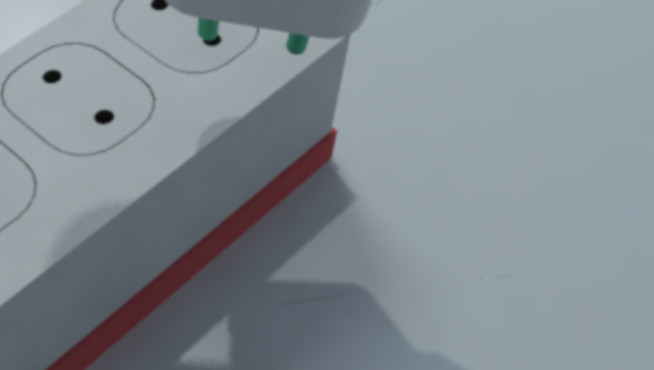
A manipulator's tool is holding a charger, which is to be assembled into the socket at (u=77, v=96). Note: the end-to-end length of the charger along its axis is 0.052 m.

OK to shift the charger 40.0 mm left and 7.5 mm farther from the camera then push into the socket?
No. Tilt the charger's tail end 5 degrees left and 10 degrees farther from the camera, pivoting on its lower end. Turn it 38 degrees clockwise, as seen from its tail end. Then make that move, and guide it straight in.
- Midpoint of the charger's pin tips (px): (251, 40)
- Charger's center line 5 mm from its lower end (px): (255, 23)
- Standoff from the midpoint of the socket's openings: 17.8 mm
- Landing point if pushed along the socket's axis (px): (248, 105)
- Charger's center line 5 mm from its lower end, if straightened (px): (252, 20)
